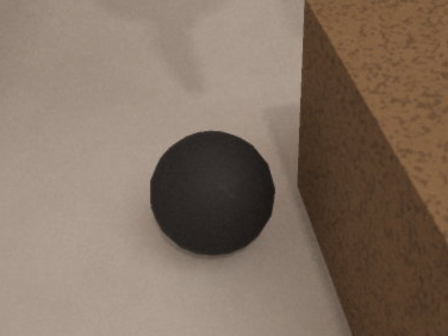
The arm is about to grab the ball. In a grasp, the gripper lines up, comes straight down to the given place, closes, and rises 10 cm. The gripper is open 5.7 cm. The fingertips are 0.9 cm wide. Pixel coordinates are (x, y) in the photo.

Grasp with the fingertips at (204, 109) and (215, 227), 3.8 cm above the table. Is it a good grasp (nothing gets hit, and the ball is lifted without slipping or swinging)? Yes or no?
No
